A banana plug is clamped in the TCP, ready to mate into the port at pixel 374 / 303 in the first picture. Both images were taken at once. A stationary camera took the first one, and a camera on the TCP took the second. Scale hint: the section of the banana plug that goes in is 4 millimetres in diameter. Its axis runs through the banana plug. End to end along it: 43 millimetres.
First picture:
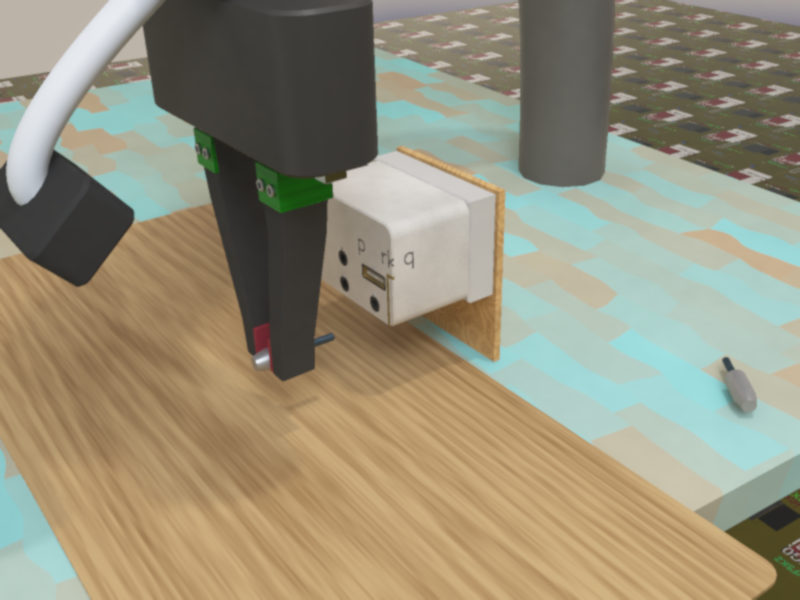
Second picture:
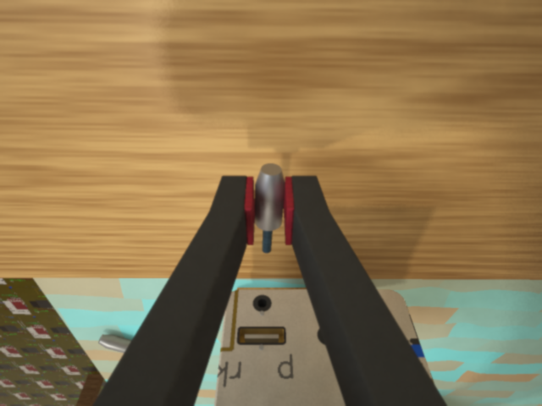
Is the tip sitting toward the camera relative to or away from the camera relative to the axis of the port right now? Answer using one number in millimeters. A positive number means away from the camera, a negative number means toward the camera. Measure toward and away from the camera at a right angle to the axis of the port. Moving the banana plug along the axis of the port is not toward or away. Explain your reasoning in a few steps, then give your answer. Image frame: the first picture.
The first picture: tip at (333, 336), port at (374, 303)
The second picture: tip at (266, 250), port at (262, 303)
Let g be the gap along the axis, d the offset away from the first picture's camera, and s the offset downward in the first picture
s ≈ 7.9 mm
In the first picture it looks 24.5 mm out along the axis: 0.88 g + 0.48 d = 24.5
In the second picture it looks 2.1 mm across the axis (right is positive): 0.84 d - 0.54 s = 2.1
Solving: g = 23.7 mm, d = 7.6 mm
Answer: 7.6
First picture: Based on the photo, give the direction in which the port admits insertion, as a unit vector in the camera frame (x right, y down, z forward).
[0.81, -0.30, 0.51]
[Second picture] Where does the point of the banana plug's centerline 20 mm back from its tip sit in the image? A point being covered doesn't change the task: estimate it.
(268, 217)
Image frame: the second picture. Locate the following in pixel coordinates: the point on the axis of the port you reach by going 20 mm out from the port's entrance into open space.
(261, 277)
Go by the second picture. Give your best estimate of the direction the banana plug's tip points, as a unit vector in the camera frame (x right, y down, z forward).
[-0.05, 0.74, 0.67]
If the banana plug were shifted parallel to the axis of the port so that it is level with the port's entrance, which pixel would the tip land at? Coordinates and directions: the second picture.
(266, 282)
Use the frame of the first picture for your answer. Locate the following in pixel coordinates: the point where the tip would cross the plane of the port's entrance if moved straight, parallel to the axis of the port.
(373, 321)
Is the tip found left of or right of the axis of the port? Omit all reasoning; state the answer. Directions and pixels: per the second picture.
Right
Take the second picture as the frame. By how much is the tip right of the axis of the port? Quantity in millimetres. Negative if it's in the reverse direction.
2.0
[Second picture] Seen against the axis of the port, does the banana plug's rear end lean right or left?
Right
